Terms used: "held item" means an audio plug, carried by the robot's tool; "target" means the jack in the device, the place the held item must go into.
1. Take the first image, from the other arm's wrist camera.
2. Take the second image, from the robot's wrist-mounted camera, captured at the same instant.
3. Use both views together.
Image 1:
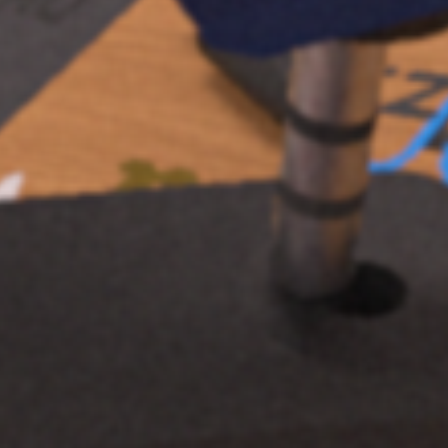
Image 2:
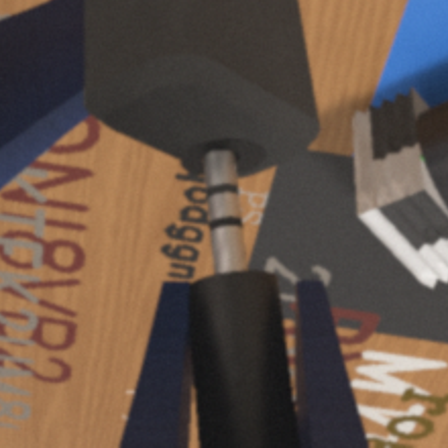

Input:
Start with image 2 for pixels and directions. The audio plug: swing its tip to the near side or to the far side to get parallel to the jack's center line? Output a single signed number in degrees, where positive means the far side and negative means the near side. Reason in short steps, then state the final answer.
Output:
If it were straight, the audio plug would be seen about 65° from end-on
It's seen about 68° from end-on
Its rear end leans 68 - 65 = 3° to the far side, so its tip points to the near side
Answer: 3

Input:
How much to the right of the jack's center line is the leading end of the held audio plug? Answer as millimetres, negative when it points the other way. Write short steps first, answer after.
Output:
Tip at (218, 152), jack at (223, 158)
Gap along the axis ≈ 0.2 mm
Pushed straight in, it lands at (218, 150)
Its miss has a component of 4.4 px left
Scale that way ≈ 9.07 px/mm
Offset = 4.4 / 9.07 = 0.5 mm
Answer: -0.5

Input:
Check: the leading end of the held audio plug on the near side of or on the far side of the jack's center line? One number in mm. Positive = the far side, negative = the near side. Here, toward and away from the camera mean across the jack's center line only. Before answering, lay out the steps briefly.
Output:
Image 2: tip at (218, 152), jack at (223, 158)
Image 1: tip at (308, 277), jack at (360, 289)
Let g be the gap along the axis, d the offset away from image 2's camera, and s the offset to the right in image 2
s ≈ -0.5 mm
In image 2 it looks -0.7 mm out along the axis: 0.91 g + 0.42 d = -0.7
In image 1 it looks -2.2 mm across the axis (right is positive): 0.95 d + 0.3 s = -2.2
Solving: g = 0.2 mm, d = -2.2 mm
Answer: -2.2

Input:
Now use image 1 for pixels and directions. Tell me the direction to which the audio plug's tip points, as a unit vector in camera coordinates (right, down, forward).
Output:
[-0.08, 0.86, 0.50]

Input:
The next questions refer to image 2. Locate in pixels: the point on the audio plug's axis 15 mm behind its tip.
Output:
(233, 294)

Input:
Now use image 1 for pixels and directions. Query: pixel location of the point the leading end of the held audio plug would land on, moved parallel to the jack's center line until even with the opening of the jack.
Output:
(308, 281)
